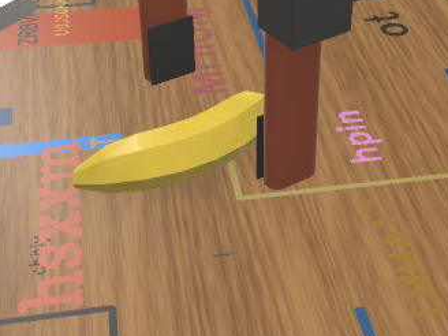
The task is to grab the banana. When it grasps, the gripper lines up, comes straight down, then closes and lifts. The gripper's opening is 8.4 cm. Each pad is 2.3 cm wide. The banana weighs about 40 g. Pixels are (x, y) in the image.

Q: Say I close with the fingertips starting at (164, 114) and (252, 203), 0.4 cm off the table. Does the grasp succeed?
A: Yes
